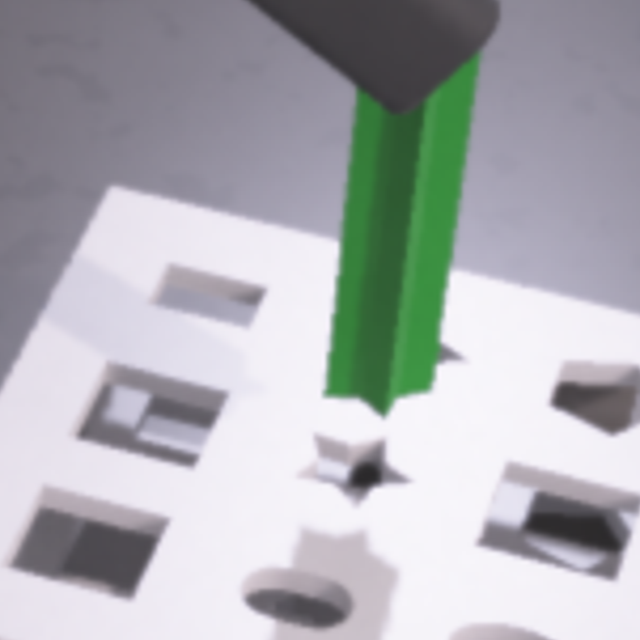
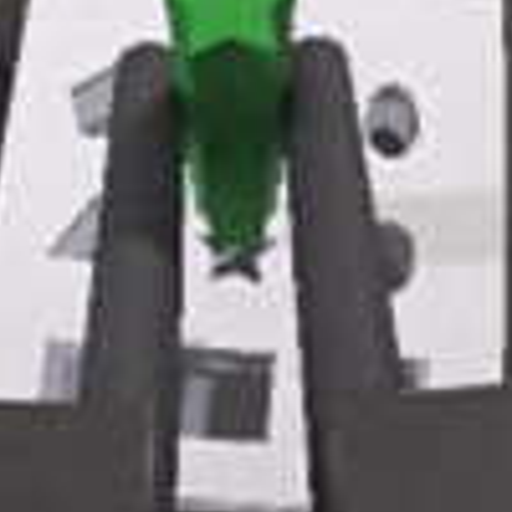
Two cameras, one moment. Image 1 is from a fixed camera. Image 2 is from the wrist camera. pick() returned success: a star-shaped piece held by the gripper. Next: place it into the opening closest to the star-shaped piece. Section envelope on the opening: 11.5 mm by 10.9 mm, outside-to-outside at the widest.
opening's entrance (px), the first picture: (352, 466)
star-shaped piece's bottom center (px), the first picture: (375, 383)
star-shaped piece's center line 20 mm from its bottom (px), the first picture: (396, 211)
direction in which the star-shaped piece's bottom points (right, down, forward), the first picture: [0.00, 0.68, 0.73]
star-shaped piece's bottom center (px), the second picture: (237, 224)
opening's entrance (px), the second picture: (237, 250)
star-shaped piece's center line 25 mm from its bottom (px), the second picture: (235, 172)
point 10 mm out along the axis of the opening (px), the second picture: (234, 231)
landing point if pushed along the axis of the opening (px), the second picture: (239, 245)
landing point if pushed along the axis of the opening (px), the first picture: (359, 470)
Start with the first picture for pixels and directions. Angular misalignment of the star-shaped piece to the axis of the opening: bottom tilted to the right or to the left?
right
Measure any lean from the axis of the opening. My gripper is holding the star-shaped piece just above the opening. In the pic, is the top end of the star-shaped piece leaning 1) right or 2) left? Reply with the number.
2
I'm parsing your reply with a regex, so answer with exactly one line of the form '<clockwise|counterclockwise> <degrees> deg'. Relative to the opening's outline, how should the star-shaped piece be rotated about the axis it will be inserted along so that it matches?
clockwise 6 deg
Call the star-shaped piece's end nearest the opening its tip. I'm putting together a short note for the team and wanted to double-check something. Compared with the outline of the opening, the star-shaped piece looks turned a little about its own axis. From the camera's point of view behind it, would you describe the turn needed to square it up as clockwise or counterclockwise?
Clockwise
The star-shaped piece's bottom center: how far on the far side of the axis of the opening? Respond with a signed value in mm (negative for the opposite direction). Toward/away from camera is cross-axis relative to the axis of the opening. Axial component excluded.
-0.4
